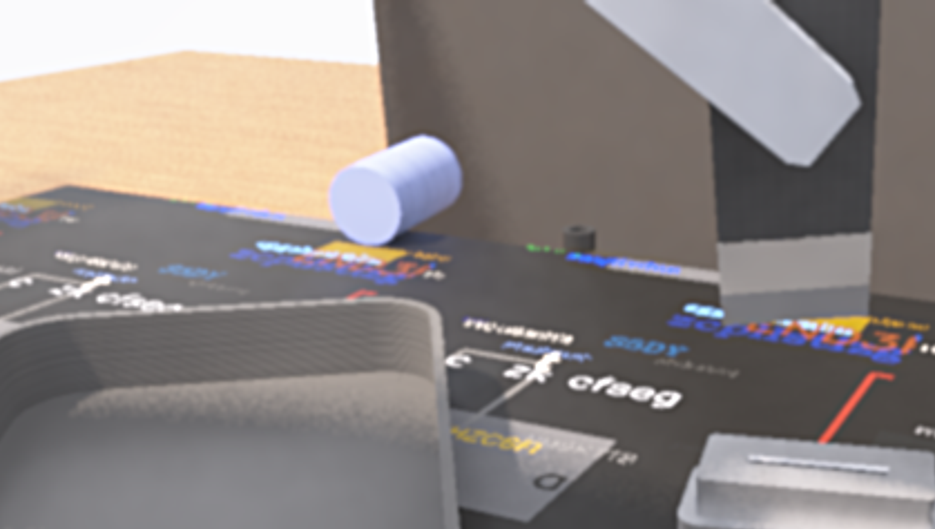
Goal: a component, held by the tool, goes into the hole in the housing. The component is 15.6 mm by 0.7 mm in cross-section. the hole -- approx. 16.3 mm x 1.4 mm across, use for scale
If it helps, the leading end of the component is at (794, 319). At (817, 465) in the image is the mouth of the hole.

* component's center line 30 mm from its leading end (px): (792, 42)
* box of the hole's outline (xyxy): [748, 456, 887, 474]
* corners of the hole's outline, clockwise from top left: (749, 456), (887, 468), (887, 474), (748, 462)
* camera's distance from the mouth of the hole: 14.0 cm
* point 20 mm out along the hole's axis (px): (830, 302)
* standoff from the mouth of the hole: 19.2 mm
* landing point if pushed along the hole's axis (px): (784, 477)
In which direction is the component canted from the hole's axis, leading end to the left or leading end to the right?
right
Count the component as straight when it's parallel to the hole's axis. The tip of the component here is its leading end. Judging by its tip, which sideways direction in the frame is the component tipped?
Right
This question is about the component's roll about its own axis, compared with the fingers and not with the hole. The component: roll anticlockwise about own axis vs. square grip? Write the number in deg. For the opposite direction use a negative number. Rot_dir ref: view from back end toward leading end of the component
2
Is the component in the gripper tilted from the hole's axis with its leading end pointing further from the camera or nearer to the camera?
further
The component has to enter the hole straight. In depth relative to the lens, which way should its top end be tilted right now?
Away from the lens
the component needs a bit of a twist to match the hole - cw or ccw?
cw
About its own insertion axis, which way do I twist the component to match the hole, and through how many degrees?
Clockwise, through 9 degrees.
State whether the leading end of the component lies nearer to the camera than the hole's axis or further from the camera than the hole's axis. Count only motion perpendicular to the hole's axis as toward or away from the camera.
nearer
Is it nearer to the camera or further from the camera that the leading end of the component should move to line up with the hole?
further
